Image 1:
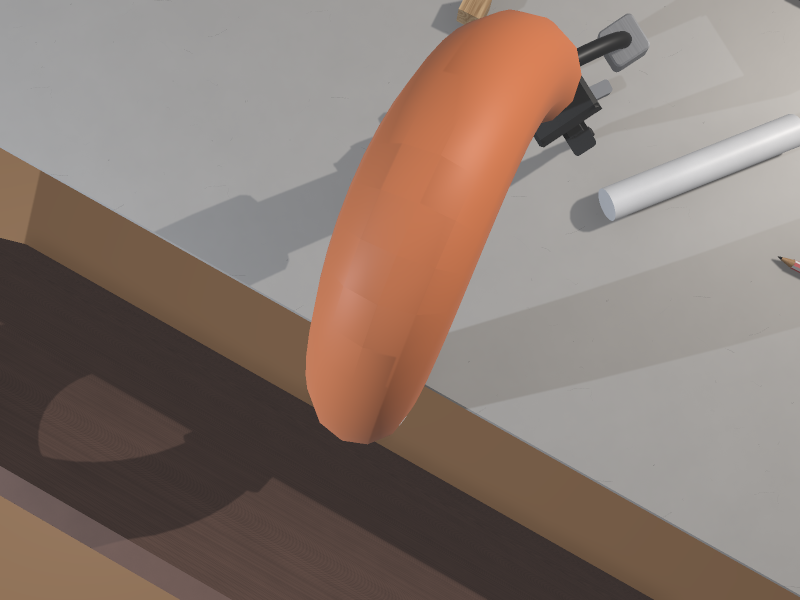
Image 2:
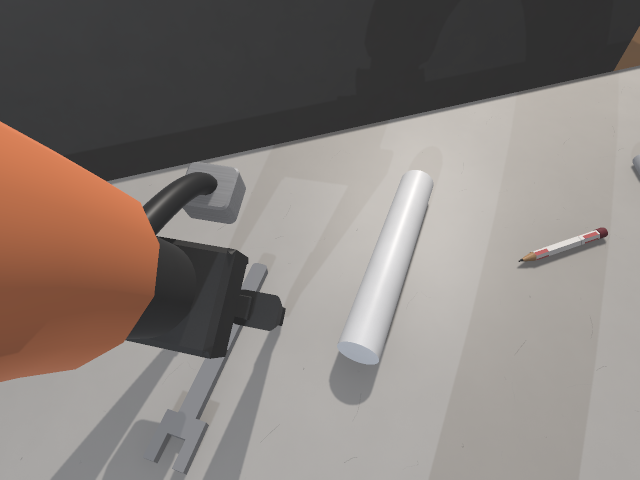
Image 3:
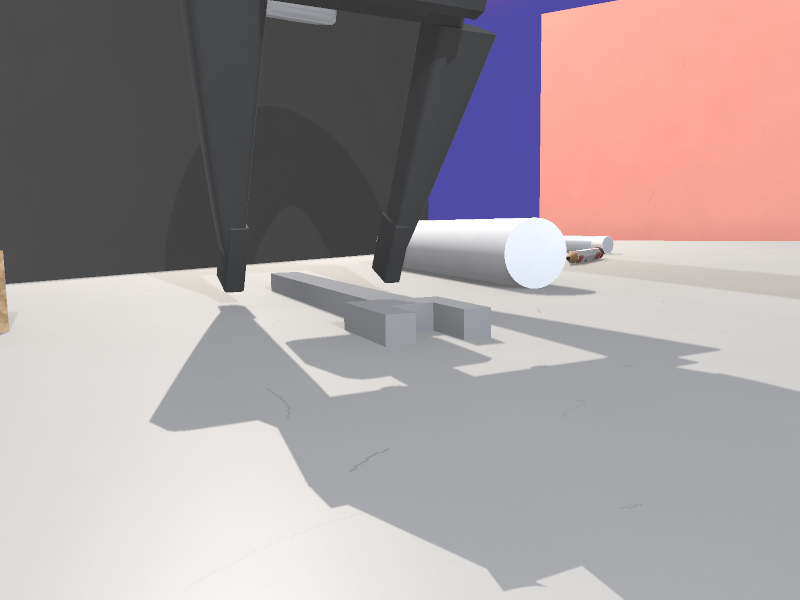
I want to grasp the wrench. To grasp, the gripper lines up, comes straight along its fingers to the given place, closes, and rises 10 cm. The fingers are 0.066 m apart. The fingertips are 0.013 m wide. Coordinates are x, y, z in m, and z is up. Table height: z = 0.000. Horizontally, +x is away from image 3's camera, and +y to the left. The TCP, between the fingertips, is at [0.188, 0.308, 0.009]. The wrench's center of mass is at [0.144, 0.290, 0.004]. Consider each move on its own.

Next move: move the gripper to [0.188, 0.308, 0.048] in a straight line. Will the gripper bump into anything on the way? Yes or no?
No

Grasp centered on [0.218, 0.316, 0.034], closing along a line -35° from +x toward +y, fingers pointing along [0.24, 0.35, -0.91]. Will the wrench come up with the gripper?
No

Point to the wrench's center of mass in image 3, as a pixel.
[345, 298]

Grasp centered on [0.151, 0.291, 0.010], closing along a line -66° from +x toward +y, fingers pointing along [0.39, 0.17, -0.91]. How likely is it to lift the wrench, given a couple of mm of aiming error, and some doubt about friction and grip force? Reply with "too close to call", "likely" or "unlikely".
likely

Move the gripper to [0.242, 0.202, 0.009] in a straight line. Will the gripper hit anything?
Yes

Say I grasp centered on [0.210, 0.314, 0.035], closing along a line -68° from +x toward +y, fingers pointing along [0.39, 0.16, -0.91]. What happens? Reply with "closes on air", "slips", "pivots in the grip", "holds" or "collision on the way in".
closes on air
